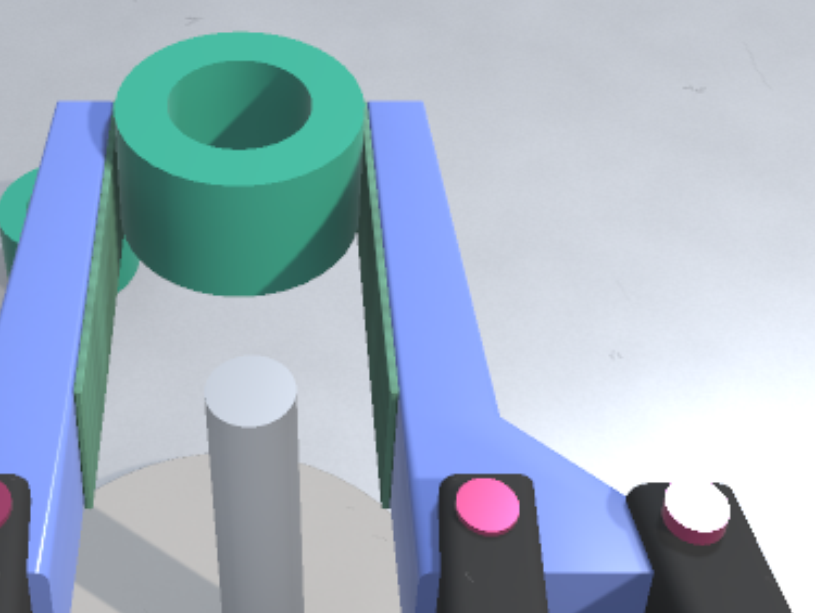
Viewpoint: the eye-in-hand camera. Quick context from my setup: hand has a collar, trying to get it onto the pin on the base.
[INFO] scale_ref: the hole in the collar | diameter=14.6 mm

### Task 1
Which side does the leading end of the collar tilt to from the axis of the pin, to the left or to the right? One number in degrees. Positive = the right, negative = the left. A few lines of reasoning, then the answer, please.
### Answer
Leading end at (240, 212)
10 mm back along its center line: (239, 138)
If it were straight, that would be at (235, 137)
The difference has a component of 3.8 px to the right
At about 9.81 px/mm, that's 3.8 / 9.81 = 0.4 mm
Its upper end leans asin(0.4 / 10) = 2° that way, so its leading end points to the left
So: -2
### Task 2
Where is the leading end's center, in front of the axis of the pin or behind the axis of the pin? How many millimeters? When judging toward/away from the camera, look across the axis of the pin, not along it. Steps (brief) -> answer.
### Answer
Leading end at (240, 212), pin at (250, 390)
Gap along the axis ≈ 28.6 mm
Pushed straight on, it lands at (251, 402)
Its miss has a component of 12.0 px toward the viewer
Scale that way ≈ 6.69 px/mm
Offset = 12.0 / 6.69 = 1.8 mm
So: 1.8 mm in front
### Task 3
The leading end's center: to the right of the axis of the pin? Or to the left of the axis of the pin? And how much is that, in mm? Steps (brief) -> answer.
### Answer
Leading end at (240, 212), pin at (250, 390)
Gap along the axis ≈ 28.6 mm
Pushed straight on, it lands at (251, 402)
Its miss has a component of 0.2 px to the right
Scale that way ≈ 8.6 px/mm
Offset = 0.2 / 8.6 = 0.0 mm
So: 0.0 mm
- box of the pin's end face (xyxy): [204, 355, 296, 426]
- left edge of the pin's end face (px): (204, 393)
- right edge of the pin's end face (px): (296, 387)
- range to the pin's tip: 17.4 cm
